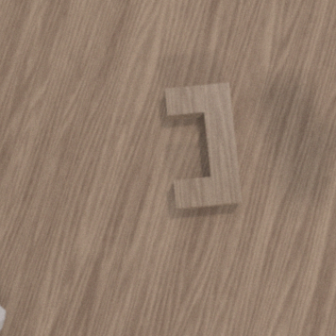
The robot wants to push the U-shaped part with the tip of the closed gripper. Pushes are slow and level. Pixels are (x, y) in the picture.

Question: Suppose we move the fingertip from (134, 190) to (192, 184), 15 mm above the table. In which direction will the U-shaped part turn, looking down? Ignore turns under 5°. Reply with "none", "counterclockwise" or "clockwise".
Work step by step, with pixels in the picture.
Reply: In the picture, it goes mostly right.
The center of mass is at (208, 145).
The push's line passes below the center of mass.
Pushing right, below the center of mass, turns it counterclockwise.
Answer: counterclockwise
